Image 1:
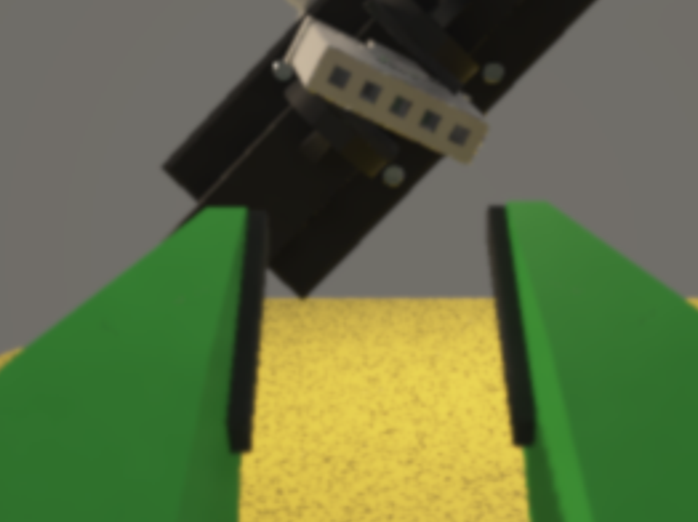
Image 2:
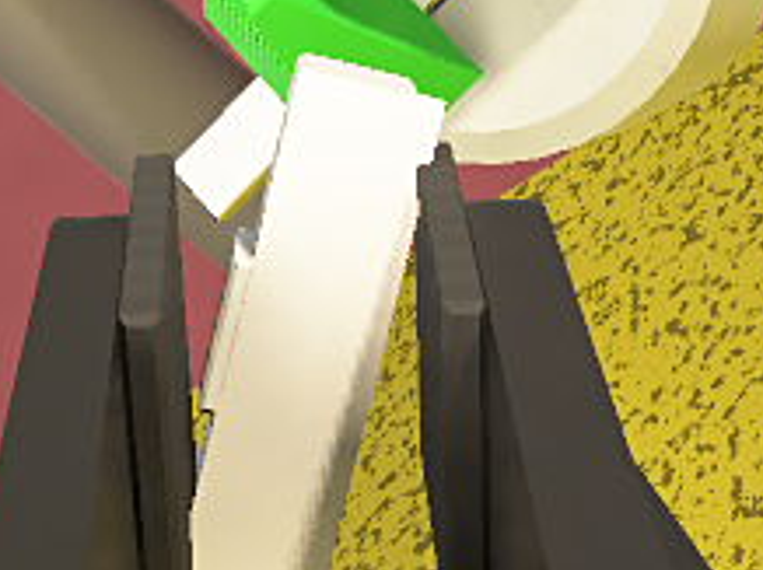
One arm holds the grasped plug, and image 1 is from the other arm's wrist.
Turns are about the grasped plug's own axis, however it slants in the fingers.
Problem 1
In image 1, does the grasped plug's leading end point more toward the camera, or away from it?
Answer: Toward

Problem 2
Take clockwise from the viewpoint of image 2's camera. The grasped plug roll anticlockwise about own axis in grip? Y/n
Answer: No

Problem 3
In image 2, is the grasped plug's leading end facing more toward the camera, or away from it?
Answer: Away
